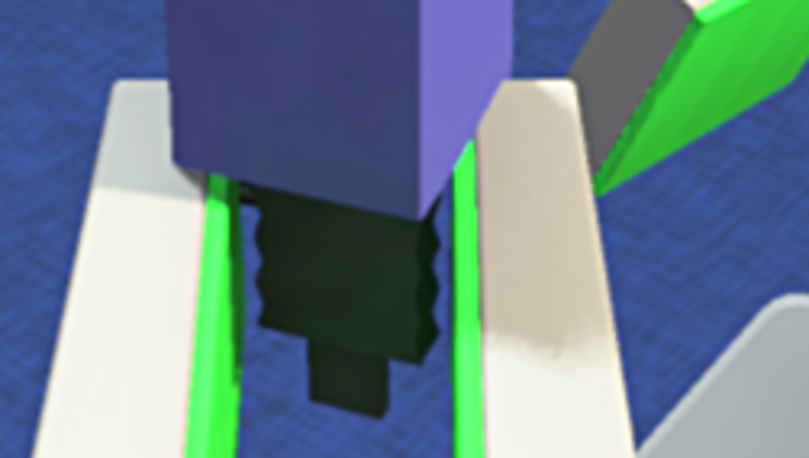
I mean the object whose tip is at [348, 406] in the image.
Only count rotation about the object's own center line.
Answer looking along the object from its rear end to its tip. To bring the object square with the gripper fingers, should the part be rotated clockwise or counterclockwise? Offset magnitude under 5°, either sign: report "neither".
Counterclockwise
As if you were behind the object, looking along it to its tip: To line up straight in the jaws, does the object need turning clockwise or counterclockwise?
Counterclockwise
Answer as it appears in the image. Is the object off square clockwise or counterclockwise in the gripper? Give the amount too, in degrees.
21° clockwise
